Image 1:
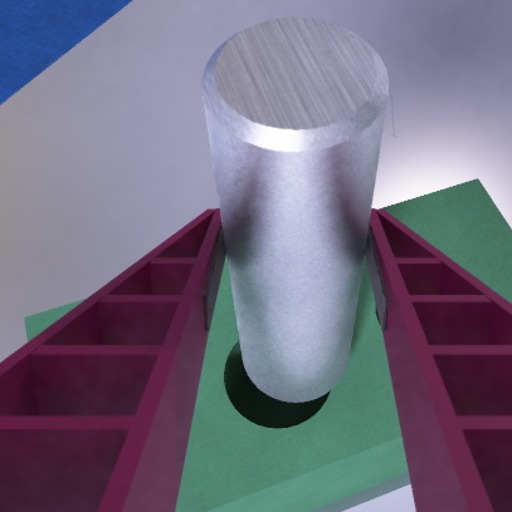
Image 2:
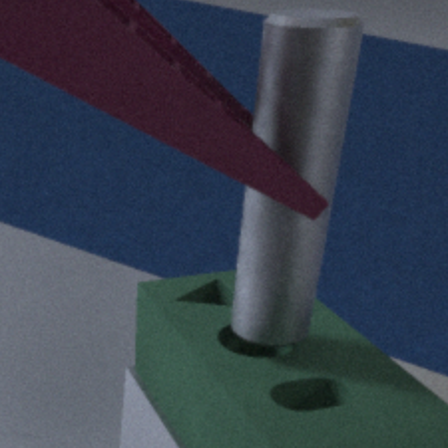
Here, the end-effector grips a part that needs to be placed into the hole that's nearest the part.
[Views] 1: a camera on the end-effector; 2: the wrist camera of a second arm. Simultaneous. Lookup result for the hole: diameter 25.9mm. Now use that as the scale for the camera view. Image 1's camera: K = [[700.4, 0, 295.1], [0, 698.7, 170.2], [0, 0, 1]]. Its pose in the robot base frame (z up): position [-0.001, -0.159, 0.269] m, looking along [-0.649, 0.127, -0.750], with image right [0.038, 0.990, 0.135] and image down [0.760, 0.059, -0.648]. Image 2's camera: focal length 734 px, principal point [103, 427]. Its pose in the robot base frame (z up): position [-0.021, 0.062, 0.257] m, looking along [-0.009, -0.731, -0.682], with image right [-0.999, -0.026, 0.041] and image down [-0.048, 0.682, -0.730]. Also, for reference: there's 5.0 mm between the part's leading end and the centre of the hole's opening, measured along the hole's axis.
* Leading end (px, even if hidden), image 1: [295, 352]
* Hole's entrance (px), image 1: [278, 373]
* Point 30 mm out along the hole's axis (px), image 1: [275, 316]
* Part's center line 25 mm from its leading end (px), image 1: [295, 302]
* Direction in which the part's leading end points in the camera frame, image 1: [0.00, 0.62, 0.79]
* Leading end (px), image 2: [268, 331]
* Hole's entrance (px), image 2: [256, 338]
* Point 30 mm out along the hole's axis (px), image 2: [267, 253]
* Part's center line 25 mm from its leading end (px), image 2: [279, 258]
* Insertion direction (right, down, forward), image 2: [0.00, 0.82, 0.58]
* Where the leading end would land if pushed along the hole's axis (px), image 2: [266, 344]
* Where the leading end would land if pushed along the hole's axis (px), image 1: [295, 361]

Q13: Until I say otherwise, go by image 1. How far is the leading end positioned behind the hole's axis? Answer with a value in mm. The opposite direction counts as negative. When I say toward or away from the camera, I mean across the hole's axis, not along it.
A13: 3

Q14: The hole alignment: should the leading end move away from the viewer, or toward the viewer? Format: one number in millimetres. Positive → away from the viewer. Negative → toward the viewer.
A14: -3

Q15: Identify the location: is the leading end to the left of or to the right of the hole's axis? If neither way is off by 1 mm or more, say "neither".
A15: Right

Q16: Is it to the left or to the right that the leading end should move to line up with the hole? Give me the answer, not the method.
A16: Left

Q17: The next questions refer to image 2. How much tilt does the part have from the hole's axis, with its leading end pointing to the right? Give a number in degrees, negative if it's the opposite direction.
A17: 0
